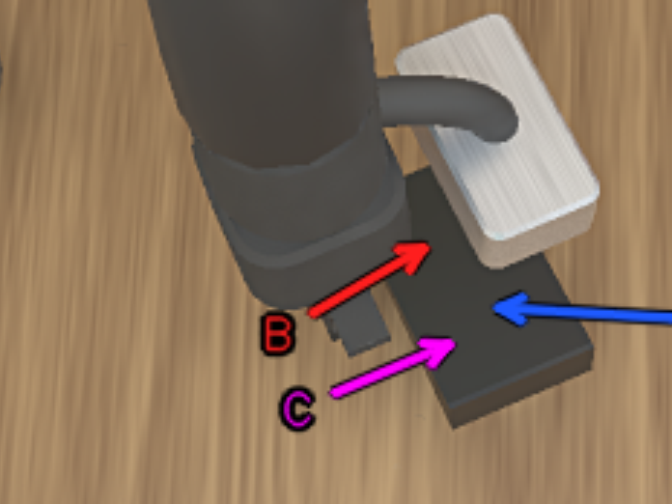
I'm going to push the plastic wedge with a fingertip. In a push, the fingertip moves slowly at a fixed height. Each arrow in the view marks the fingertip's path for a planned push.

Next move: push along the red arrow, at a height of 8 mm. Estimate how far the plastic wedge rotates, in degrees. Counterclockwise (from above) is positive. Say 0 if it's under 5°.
-21

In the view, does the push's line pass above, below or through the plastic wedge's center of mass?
Above it

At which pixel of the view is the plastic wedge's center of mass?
(481, 307)

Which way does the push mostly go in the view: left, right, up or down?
right
